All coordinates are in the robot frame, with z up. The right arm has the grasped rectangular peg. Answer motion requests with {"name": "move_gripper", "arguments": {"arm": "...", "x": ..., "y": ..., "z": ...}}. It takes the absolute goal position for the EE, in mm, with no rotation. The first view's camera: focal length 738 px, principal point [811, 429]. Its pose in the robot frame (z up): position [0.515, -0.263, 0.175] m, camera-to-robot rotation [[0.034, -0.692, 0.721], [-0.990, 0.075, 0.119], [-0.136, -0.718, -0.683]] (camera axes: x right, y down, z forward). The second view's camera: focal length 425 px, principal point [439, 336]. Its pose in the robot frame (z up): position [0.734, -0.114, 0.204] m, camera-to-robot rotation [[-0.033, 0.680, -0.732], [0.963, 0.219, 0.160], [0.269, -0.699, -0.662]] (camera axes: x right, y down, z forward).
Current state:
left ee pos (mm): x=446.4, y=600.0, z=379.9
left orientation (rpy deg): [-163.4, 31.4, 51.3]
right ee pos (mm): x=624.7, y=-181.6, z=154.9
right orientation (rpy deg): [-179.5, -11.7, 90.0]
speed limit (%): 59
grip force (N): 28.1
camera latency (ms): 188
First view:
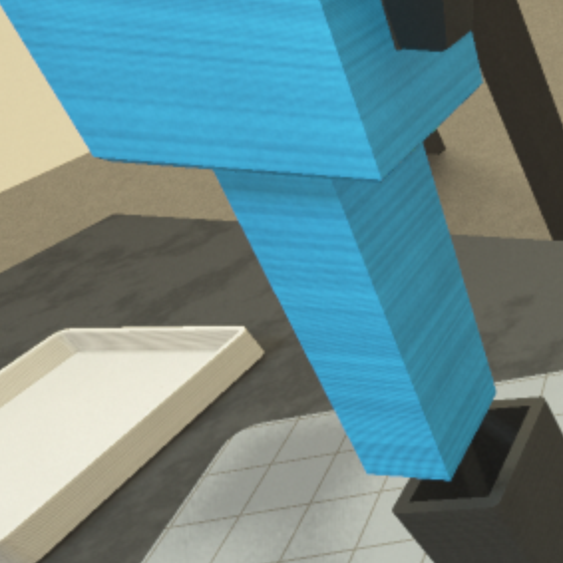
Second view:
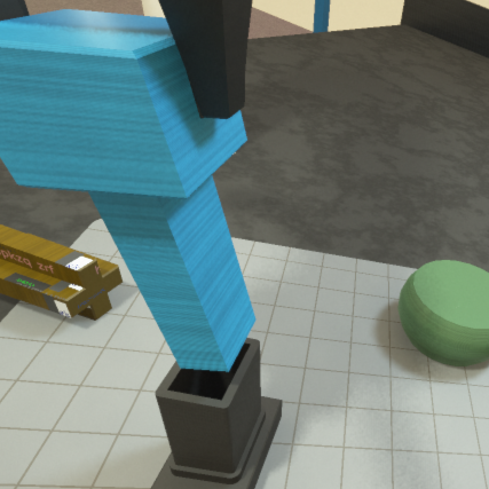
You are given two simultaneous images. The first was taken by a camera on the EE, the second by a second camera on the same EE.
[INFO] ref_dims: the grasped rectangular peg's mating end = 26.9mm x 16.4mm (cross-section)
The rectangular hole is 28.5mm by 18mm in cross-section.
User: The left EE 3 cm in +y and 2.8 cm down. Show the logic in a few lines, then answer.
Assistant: Now at x=446.4, y=600.0, z=379.9
Move by x=0.0, y=30.0, z=-28.0
x: 446.4 + 0.0 = 446.4
y: 600.0 + 30.0 = 630.0
z: 379.9 - 28.0 = 351.9
Answer: {"name": "move_gripper", "arguments": {"arm": "left", "x": 446.4, "y": 630.0, "z": 351.9}}

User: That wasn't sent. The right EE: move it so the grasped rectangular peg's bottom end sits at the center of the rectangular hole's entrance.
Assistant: {"name": "move_gripper", "arguments": {"arm": "right", "x": 628.1, "y": -184.0, "z": 145.1}}
